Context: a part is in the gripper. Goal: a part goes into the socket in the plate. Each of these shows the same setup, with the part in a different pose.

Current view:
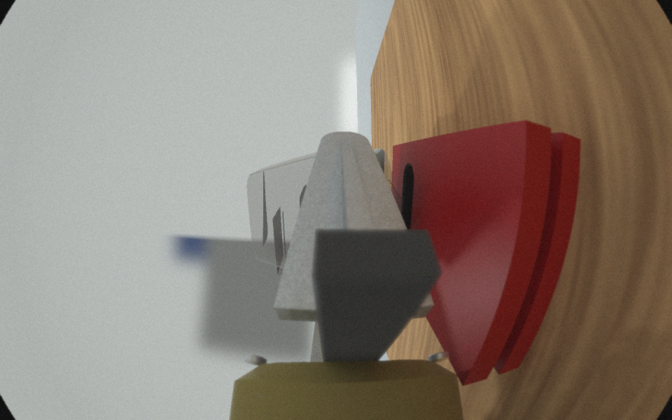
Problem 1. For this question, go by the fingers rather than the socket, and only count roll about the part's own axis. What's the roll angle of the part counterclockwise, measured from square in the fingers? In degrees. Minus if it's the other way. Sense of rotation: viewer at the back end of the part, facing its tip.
24

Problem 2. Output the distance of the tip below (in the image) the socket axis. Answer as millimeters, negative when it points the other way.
3.5

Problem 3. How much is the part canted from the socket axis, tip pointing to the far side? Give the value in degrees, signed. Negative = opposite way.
2

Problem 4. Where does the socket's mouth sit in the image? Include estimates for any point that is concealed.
(406, 204)

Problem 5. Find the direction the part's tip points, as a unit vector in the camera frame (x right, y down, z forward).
[1.00, 0.01, 0.05]

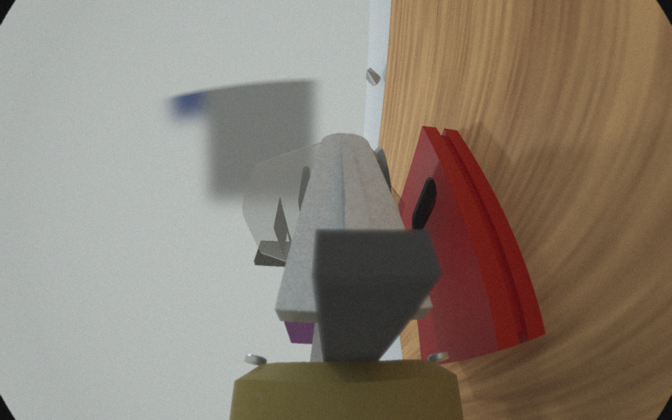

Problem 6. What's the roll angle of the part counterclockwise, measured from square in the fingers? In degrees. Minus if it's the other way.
-9

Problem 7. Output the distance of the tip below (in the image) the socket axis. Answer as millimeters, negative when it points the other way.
1.4

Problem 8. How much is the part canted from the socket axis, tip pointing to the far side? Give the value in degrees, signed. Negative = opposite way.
0

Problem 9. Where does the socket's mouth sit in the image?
(422, 209)

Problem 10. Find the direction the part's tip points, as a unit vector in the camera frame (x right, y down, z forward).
[1.00, 0.01, 0.01]

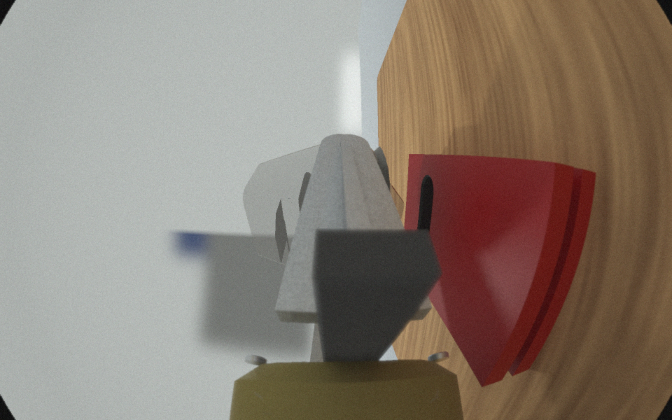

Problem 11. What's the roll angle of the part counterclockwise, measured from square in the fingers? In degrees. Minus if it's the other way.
4

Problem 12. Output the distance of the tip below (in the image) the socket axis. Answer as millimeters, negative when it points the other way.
-0.6

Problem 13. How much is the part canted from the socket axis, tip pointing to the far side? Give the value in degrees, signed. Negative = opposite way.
-1

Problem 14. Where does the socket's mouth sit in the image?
(424, 214)

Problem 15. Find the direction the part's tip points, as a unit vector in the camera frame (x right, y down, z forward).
[1.00, 0.02, 0.00]

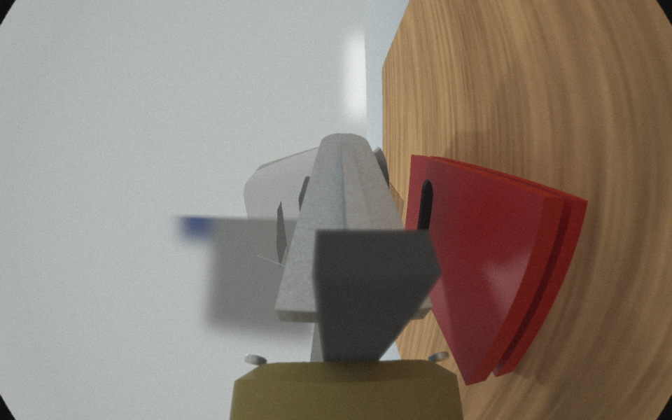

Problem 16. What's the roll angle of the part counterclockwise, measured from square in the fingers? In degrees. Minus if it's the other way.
10

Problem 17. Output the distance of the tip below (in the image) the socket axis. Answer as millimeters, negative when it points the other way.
-1.8

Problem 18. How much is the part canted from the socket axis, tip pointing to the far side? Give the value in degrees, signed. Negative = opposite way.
0

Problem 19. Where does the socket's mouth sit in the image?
(424, 217)

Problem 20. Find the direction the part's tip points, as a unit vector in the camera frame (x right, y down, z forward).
[1.00, 0.02, -0.01]

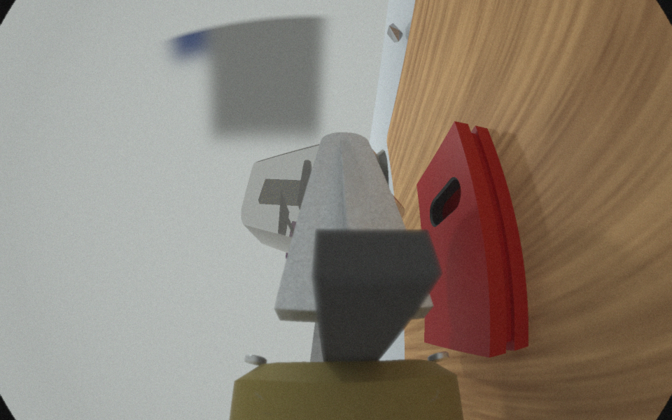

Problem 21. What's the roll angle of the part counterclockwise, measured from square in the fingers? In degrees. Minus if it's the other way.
-24

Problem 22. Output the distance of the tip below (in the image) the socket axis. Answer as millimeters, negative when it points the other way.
6.7

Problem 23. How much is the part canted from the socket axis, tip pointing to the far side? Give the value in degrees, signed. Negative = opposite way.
-1

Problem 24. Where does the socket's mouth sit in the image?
(443, 203)

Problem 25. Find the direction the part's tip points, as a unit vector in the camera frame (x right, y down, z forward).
[1.00, 0.07, -0.02]

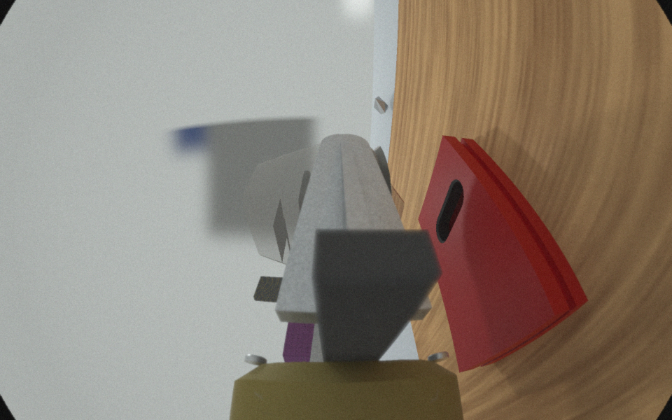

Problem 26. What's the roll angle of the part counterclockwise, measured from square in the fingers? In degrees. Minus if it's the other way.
0

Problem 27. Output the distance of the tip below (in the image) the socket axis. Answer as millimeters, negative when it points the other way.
0.0

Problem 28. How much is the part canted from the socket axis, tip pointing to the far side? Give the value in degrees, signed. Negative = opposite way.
0

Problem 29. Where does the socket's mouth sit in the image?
(448, 213)

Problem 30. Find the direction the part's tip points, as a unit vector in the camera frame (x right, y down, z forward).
[1.00, 0.01, 0.01]

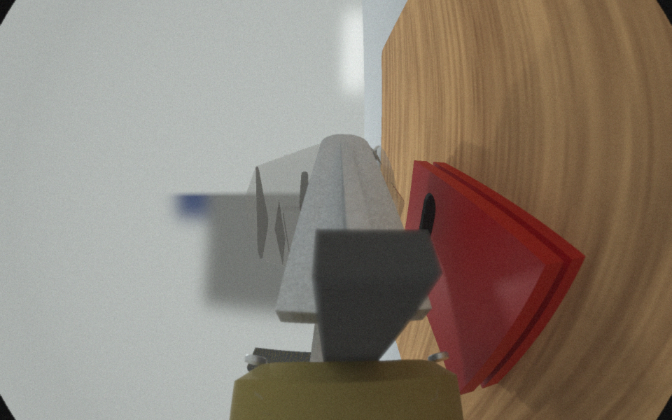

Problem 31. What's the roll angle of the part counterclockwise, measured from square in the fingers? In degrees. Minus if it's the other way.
0

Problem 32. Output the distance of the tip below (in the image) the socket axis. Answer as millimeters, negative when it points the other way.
-8.9

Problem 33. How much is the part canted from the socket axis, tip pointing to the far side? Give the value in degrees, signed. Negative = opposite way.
4

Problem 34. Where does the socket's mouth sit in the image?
(425, 229)

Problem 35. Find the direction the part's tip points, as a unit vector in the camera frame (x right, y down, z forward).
[1.00, -0.02, 0.08]

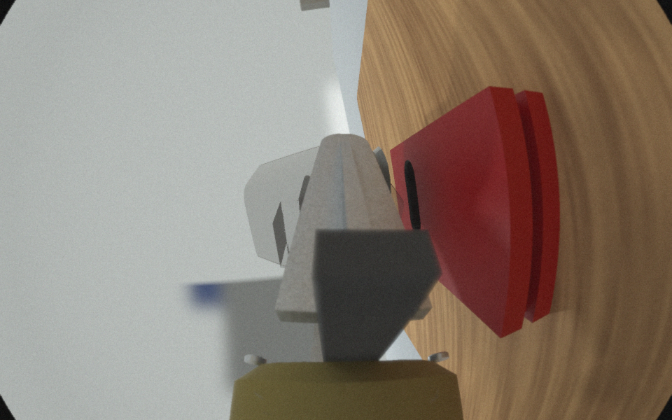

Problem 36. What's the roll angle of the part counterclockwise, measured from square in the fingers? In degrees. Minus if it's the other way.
9

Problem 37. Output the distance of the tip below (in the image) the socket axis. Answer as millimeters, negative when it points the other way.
5.9

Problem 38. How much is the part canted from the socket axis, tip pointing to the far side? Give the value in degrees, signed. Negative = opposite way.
1

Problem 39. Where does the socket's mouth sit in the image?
(412, 197)

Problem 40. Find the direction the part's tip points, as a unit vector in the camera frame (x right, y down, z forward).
[1.00, 0.01, 0.01]
